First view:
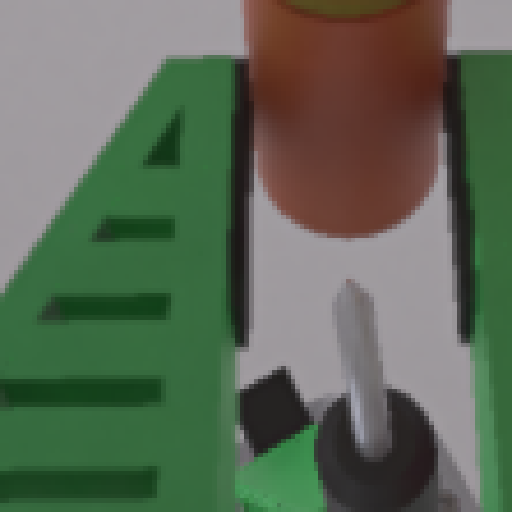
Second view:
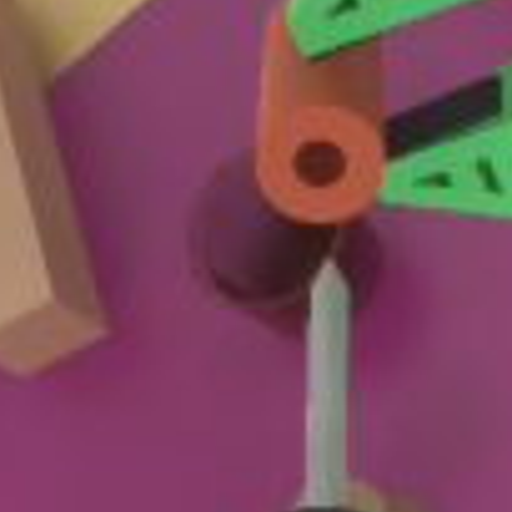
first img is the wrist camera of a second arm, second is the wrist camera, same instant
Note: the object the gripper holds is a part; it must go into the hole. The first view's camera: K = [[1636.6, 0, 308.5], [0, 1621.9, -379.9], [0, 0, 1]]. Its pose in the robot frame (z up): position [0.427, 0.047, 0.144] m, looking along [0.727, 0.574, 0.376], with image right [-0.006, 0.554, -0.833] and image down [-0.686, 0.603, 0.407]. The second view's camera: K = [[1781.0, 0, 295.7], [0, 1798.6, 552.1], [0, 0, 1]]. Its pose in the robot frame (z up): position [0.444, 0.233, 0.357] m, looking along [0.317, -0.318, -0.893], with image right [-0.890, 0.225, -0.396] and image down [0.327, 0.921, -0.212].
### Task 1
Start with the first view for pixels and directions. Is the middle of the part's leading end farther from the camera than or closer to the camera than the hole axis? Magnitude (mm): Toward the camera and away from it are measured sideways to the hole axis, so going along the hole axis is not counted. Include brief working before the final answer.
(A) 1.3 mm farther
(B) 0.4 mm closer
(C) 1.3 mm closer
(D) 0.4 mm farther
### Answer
The first view: leading end at [349, 281], hole at [347, 151]
The second view: leading end at [330, 259], hole at [320, 165]
Let g be the gap along the axis, d the offset away from the first view's camera, and s the offset to the right in the first view
s ≈ 0.1 mm
In the first view it looks 10.0 mm out along the axis: 0.48 g - 0.88 d = 10.0
In the second view it looks 8.6 mm out along the axis: 0.49 g + 0.42 d + 0.76 s = 8.6
Solving: g = 18.5 mm, d = -1.3 mm
Final answer: C
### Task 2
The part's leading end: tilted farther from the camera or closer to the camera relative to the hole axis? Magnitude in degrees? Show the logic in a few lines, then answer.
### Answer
Leading end at [349, 281]
50 mm back along its center line: [381, 484]
If it were straight, that would be at [350, 502]
The difference has a component of 18.1 px farther from the camera
At about 10.61 px/mm, that's 18.1 / 10.61 = 1.7 mm
Its rear end leans asin(1.7 / 50) = 2° that way, so its leading end points closer to the camera
Final answer: Closer, 2°
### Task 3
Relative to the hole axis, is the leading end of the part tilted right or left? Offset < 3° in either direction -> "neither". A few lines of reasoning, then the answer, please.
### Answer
Leading end at [349, 281]
50 mm back along its center line: [381, 484]
If it were straight, that would be at [350, 502]
The difference has a component of 30.8 px right
At about 9.94 px/mm, that's 30.8 / 9.94 = 3.1 mm
Its rear end leans asin(3.1 / 50) = 4° that way, so its leading end points left
Final answer: Left
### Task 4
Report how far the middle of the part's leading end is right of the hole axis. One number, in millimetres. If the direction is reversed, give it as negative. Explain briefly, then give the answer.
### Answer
Leading end at [349, 281], hole at [347, 151]
Gap along the axis ≈ 18.5 mm
Pushed straight in, it lands at [348, 167]
Its miss has a component of 0.8 px right
Scale that way ≈ 13.9 px/mm
Offset = 0.8 / 13.9 = 0.1 mm
Final answer: 0.1
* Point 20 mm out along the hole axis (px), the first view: [348, 274]
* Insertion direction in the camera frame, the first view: [-0.02, -0.73, -0.69]
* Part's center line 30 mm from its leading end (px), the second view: [326, 479]
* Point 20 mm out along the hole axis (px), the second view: [317, 273]
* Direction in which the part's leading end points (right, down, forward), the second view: [0.02, -0.71, 0.70]
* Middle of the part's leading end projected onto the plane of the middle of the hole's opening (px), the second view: [331, 160]
